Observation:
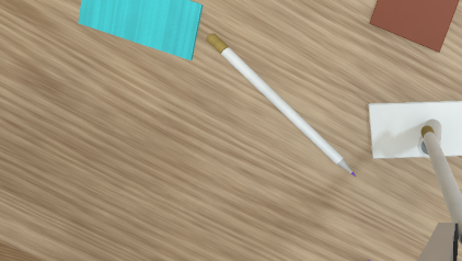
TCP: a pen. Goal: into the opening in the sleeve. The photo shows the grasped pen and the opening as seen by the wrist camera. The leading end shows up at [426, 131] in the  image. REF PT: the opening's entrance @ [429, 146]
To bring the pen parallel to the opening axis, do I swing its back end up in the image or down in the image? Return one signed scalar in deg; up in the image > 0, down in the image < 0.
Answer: 7

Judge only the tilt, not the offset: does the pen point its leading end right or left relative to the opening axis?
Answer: left

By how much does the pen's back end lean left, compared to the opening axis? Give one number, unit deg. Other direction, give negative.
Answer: -9

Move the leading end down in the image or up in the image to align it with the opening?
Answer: down

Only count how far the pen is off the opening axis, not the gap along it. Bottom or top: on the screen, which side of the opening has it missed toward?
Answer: top

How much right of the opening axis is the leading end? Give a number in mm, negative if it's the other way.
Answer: -1

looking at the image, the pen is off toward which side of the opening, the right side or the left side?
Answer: the left side

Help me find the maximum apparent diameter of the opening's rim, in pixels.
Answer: 16 px

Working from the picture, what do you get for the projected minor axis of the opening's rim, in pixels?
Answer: 16 px

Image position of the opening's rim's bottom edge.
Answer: [429, 154]

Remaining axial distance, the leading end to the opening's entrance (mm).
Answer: Unclear from nearly end-on: about 0 to 21 mm. A side view would help.

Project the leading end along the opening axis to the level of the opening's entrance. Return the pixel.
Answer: [426, 130]

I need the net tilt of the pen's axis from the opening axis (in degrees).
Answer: 12°
